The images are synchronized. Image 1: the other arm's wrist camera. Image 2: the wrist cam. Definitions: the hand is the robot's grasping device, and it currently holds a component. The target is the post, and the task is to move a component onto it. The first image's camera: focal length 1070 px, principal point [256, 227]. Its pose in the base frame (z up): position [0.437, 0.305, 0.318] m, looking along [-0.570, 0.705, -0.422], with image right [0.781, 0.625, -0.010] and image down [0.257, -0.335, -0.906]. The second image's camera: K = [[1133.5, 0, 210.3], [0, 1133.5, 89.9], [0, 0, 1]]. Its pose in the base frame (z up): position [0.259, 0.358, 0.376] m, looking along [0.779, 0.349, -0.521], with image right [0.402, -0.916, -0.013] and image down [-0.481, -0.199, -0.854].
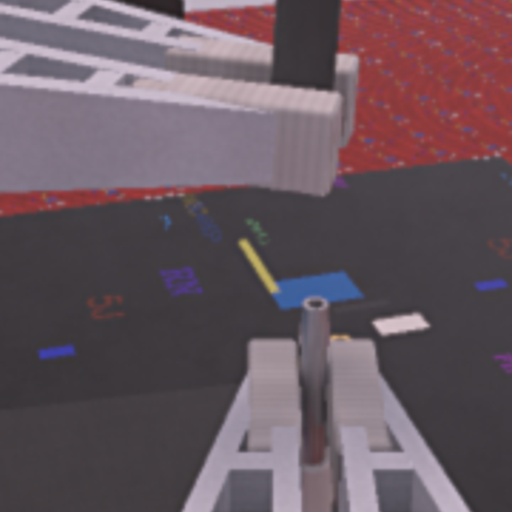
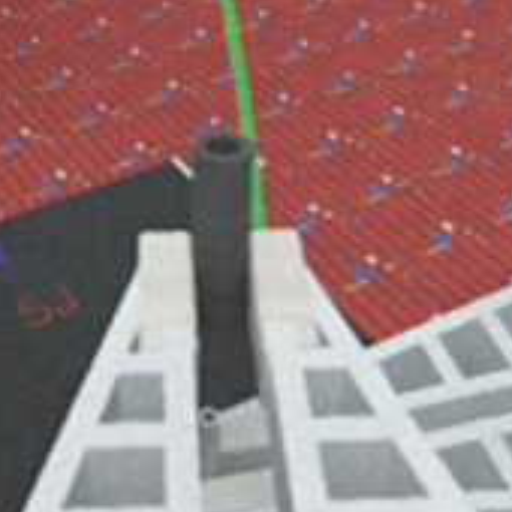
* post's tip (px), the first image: [315, 303]
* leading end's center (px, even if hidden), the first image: [297, 155]
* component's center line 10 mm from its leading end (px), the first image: [302, 78]
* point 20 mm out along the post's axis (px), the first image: [319, 165]
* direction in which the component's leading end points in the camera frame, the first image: [-0.05, 0.89, 0.46]
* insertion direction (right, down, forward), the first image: [0.00, 0.88, 0.47]
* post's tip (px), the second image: [208, 417]
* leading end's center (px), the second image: [220, 317]
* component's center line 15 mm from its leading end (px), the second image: [221, 224]
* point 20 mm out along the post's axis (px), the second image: [213, 311]
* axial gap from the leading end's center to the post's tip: 21.4 mm
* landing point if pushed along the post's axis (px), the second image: [214, 431]
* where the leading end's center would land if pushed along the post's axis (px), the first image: [294, 304]
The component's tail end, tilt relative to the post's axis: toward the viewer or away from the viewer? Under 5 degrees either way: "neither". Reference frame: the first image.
neither
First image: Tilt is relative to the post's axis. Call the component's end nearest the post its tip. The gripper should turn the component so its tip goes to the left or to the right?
So the tip goes to the right.
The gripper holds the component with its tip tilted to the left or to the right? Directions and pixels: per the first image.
The tip is tilted to the left.
